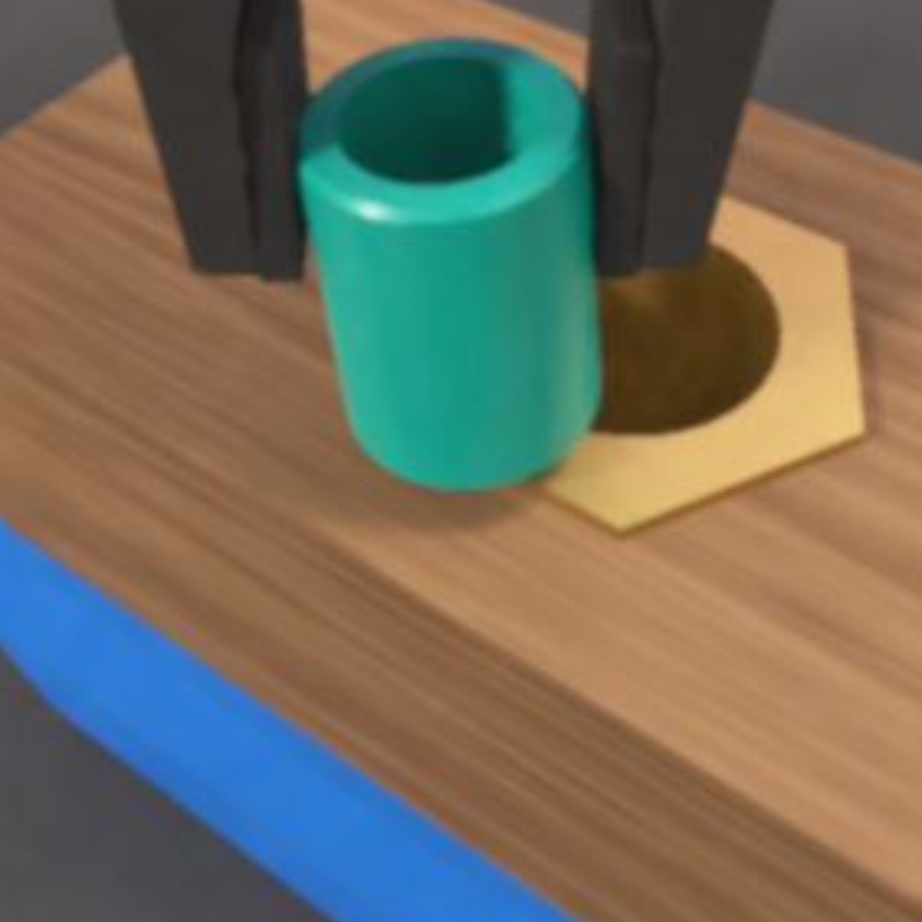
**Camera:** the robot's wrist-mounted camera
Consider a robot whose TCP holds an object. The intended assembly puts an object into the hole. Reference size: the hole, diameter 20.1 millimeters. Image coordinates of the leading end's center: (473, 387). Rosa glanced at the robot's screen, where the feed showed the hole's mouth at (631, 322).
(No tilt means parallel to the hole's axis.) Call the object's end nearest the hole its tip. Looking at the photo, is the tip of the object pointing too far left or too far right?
It's pointing too far right.
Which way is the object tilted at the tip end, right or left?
Right
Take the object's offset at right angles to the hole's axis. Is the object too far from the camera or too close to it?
Too close to the camera, by 9.0 mm.
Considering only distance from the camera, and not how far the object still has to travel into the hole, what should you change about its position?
Move it farther from the camera
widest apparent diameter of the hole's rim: 299 px
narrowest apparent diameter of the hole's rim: 212 px
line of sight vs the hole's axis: 45 deg
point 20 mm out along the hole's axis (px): (640, 82)
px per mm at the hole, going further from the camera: 10.6
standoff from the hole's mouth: 0.35 cm
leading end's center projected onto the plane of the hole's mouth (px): (475, 425)
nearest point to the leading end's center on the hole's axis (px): (632, 284)
